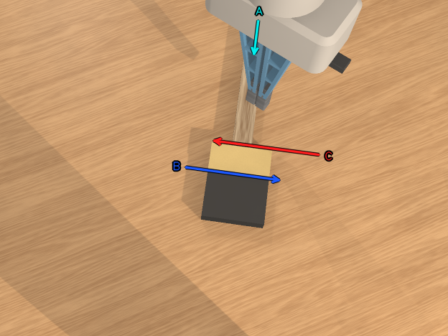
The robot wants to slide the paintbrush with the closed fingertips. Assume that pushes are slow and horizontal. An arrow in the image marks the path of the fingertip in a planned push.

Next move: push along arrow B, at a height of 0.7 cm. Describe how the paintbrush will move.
It slides, and turns counterclockwise by about 35° (seen from above).
